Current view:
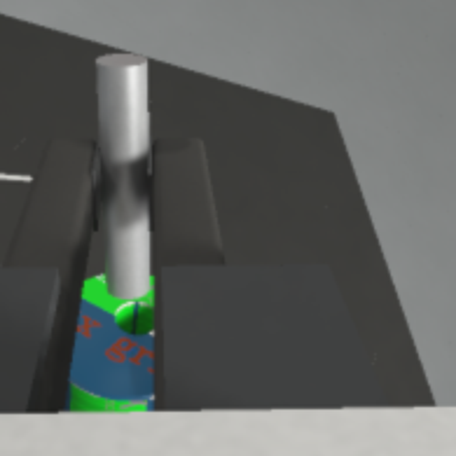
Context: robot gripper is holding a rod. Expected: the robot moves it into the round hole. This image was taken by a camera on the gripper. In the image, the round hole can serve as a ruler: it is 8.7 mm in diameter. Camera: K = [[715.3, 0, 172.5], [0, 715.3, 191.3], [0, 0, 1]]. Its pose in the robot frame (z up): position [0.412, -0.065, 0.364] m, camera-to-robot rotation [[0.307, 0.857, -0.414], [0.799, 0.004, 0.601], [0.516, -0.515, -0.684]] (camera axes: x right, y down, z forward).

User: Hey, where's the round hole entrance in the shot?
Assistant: (137, 318)
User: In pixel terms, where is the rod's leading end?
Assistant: (128, 286)
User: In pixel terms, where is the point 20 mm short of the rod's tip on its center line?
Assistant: (125, 191)
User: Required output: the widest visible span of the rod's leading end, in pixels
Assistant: 44
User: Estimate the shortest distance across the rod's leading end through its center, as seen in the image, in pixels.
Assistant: 24
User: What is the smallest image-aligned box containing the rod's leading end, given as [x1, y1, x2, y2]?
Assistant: [106, 275, 149, 299]
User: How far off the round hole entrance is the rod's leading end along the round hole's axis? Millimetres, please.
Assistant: 9.2 mm
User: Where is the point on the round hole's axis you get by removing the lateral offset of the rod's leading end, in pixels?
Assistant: (140, 285)
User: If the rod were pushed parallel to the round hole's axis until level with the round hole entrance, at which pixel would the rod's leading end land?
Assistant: (125, 319)
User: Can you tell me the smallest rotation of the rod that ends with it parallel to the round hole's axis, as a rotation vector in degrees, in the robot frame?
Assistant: [0, 14, 5]
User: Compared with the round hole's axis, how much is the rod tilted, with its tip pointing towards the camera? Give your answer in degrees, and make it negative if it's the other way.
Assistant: +13.9
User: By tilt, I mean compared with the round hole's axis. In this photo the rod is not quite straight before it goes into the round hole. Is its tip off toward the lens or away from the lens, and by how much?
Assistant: Toward the lens, 13.9°
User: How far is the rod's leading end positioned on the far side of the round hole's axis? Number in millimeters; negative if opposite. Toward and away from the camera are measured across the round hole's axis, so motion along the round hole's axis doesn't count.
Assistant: -0.5
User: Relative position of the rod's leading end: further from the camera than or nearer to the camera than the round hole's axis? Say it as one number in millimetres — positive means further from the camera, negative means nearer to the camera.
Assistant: -0.5
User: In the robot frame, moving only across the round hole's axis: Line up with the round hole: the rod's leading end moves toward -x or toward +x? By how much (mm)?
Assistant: 0.4 mm +x
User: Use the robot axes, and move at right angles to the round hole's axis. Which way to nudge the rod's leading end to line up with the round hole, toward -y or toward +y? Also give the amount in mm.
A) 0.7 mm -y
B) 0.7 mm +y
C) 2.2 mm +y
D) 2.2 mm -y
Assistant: C
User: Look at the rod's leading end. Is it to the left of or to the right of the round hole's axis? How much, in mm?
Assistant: 2.4 mm left
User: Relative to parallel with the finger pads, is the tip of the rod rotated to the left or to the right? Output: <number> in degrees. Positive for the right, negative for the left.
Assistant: 0.0
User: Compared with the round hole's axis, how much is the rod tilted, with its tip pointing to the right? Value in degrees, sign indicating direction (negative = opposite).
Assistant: +5.8
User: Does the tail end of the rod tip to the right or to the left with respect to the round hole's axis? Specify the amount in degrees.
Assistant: 5.8 degrees left
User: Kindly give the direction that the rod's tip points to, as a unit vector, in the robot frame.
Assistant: [0.60, 0.26, -0.76]
